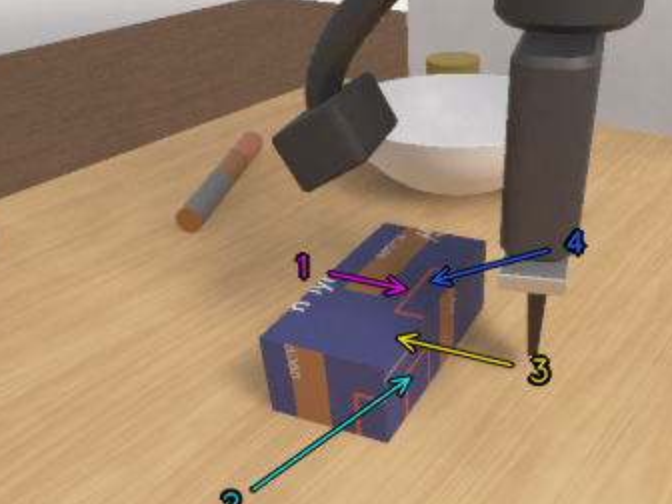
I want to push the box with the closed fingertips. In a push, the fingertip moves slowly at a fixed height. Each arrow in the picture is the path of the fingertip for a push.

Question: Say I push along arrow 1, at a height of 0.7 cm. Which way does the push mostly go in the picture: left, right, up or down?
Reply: right

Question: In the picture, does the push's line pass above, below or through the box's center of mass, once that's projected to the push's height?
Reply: Above it

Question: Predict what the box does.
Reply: It slides, and turns clockwise by about 15° (seen from above).
